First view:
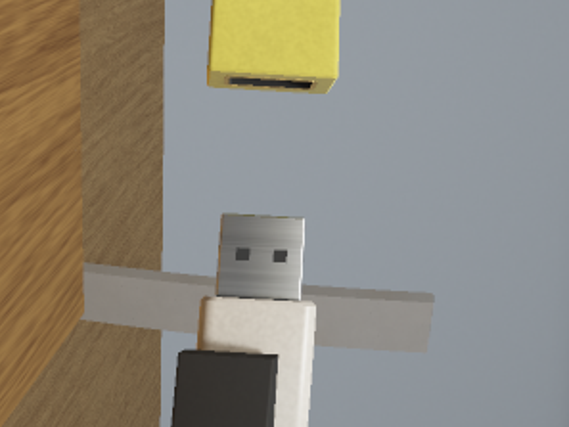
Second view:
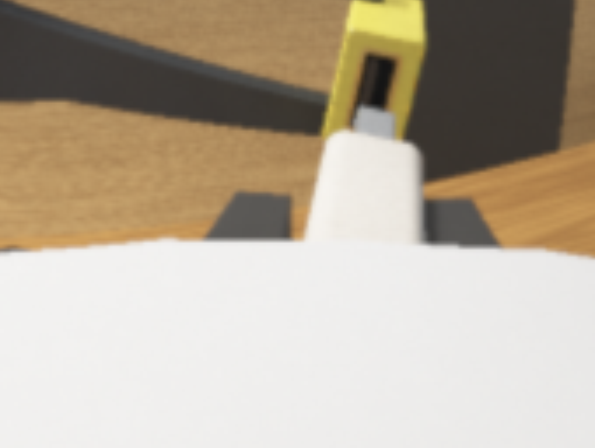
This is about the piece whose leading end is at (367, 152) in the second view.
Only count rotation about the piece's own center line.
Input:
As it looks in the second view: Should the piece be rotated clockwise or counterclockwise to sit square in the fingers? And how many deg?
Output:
Counterclockwise, 10°
